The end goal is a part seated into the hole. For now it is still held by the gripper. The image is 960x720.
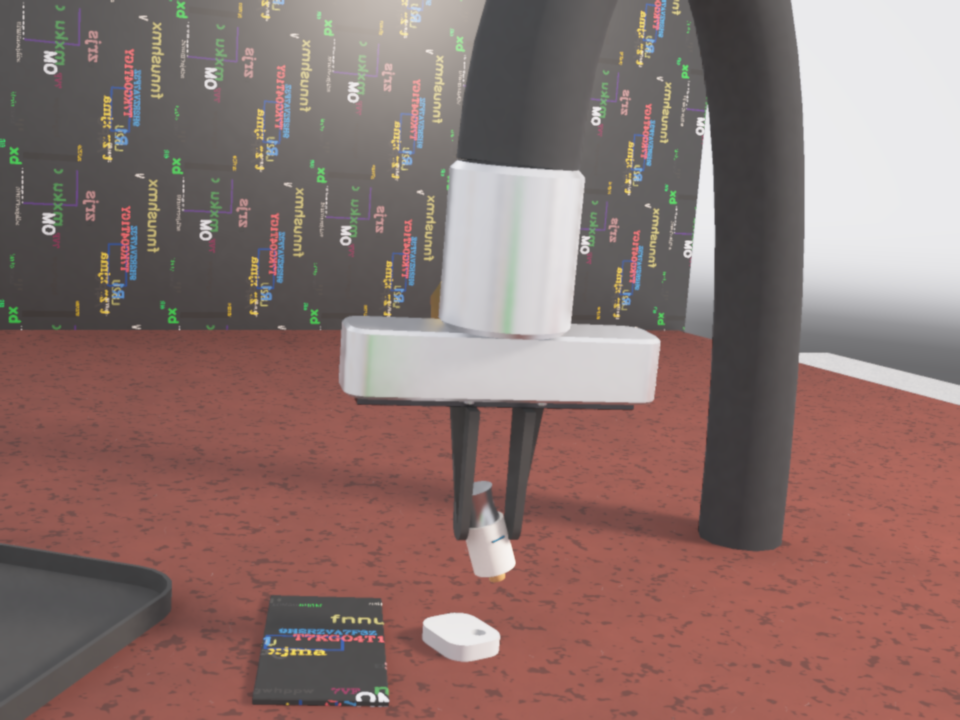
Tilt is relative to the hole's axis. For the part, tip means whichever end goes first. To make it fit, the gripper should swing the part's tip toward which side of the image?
Left
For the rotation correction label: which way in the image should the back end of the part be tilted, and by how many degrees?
Right, 17°
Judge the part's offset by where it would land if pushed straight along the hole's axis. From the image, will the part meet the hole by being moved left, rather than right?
Yes
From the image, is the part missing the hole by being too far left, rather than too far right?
No
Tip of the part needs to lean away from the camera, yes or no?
No
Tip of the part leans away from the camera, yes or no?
Yes
